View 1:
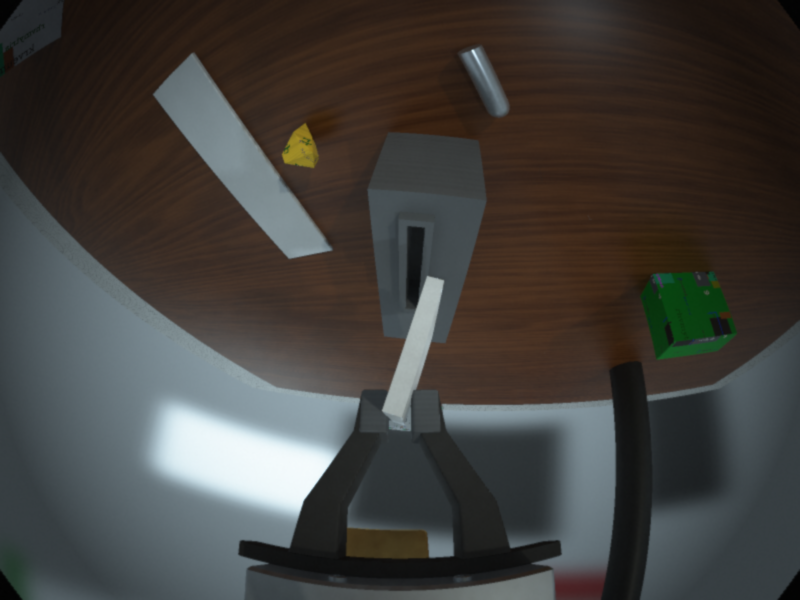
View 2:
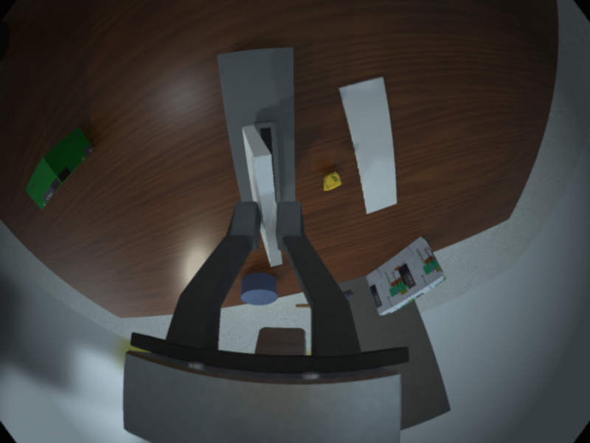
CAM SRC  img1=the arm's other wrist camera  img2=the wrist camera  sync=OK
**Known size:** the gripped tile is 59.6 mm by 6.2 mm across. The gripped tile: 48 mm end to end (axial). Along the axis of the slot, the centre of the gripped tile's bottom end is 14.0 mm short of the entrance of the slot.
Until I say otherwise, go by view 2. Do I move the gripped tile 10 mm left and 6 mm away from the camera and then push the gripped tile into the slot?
No. That move goes the wrong way. Tilt the gripped tile's rear end 10° left and 7° away from the camera, pivoting on its leading end. Shift the gripped tile 10 mm right and 6 mm away from the camera. Then push it straight in.
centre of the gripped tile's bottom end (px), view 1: (430, 312)
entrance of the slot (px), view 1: (413, 275)
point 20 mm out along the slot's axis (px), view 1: (408, 314)
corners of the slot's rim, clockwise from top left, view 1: (407, 226), (424, 228), (417, 310), (405, 308)
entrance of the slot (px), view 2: (269, 169)
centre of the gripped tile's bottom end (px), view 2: (253, 173)
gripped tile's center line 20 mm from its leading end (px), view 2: (259, 189)
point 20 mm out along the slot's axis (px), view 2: (270, 186)
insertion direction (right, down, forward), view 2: [-0.12, -0.70, 0.70]
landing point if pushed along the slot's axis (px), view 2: (254, 162)
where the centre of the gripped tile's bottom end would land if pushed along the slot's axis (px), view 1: (432, 286)
